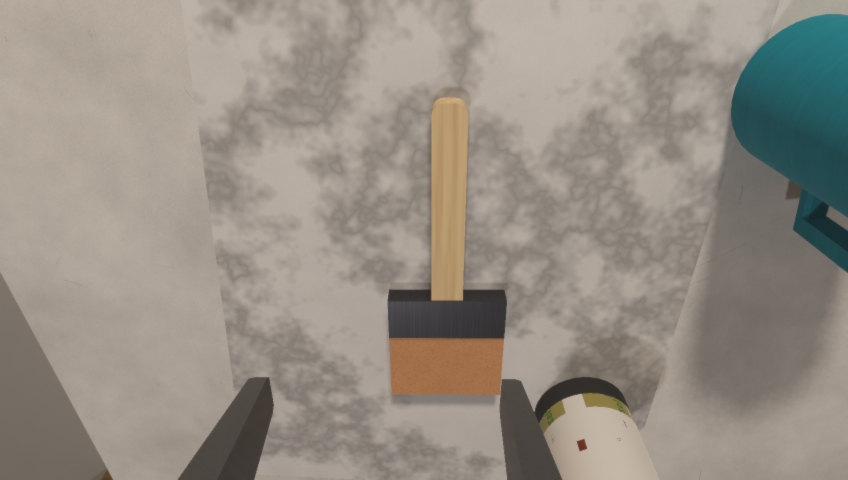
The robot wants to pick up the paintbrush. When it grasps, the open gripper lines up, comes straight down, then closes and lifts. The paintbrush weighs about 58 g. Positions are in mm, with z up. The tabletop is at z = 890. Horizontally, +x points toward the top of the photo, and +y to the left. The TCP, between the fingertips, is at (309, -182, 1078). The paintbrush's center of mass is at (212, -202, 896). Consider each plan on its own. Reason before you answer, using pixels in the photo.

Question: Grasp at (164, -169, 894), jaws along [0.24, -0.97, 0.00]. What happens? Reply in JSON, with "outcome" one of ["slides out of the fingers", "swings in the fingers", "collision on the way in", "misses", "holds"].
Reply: Open fingertips: (355, 370) and (433, 355)
Their height above the table: 4 mm
Way in: a finger hits the paintbrush at (436, 357).
Answer: {"outcome": "collision on the way in"}

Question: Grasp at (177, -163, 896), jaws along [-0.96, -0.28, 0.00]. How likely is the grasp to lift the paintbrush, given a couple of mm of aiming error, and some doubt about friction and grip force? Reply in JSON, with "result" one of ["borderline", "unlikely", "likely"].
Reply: Open fingertips: (370, 315) and (395, 378)
Their height above the table: 6 mm
Way in: a finger hits the paintbrush at (403, 387).
Answer: {"result": "unlikely"}

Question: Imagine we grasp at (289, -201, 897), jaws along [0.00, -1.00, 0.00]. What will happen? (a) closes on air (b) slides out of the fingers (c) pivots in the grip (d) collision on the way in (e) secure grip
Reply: Open fingertips: (400, 178) and (498, 178)
Their height above the table: 7 mm
Way in: clear.
The fingers overlap it by 5 mm from their tips.
Width at the pads: 17 mm
Once gripped, the pads press on it head-on.
Weight: about 58 g
Center of mass: (446, 301), 77 mm horizontally from the middle of where it's gripped
The pads can hold that.
Answer: e

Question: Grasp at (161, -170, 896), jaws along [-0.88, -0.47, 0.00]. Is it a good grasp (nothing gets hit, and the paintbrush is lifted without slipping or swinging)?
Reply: Open fingertips: (375, 339) and (415, 395)
Their height above the table: 6 mm
Way in: clear.
The fingers overlap it by 6 mm from their tips.
They meet a corner or a slope.
That's too steep for friction to hold.
Answer: No

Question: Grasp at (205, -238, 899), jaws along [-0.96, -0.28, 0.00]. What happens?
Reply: Open fingertips: (498, 279) and (517, 347)
Their height above the table: 9 mm
Way in: clear.
The fingers overlap it by 4 mm from their tips.
They only catch its edge, so the first finger pushes it aside.
Answer: A finger catches its edge, and pushes it aside.
